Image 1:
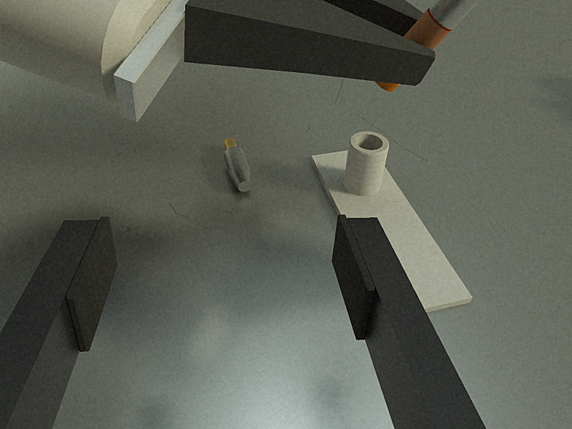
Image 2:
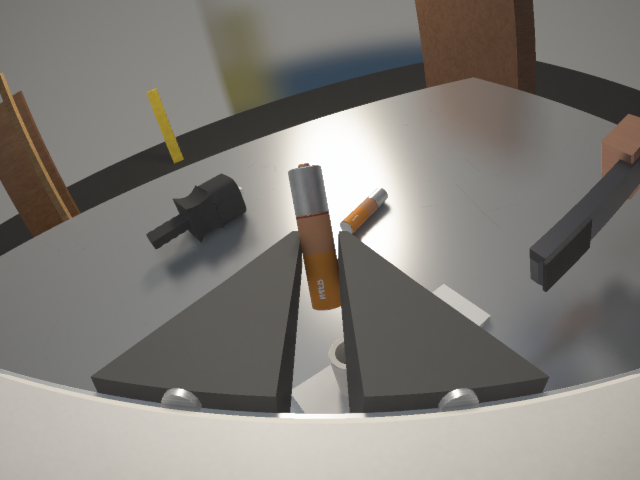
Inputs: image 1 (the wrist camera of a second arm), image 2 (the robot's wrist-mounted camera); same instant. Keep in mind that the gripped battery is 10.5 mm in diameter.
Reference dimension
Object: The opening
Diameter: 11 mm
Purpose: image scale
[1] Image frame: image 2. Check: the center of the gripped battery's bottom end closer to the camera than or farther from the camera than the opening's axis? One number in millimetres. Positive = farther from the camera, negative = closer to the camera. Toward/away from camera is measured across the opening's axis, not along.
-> +1.3
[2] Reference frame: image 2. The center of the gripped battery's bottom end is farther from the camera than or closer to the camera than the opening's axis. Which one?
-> farther
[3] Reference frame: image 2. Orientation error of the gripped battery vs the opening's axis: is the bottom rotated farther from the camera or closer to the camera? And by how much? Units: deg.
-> closer, 30°
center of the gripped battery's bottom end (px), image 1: (382, 81)
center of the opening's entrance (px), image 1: (369, 141)
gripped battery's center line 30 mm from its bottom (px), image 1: (442, 16)
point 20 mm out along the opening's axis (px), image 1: (377, 98)
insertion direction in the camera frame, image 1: [-0.02, 0.72, 0.70]
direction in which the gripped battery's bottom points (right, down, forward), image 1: [-0.50, 0.50, 0.71]
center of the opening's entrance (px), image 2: (349, 351)
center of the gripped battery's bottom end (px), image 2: (328, 305)
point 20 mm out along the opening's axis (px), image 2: (340, 317)
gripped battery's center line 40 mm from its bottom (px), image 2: (306, 180)
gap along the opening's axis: 25.4 mm
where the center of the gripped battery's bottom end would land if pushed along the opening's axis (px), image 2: (341, 351)
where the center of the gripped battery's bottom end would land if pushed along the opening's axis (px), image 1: (372, 138)
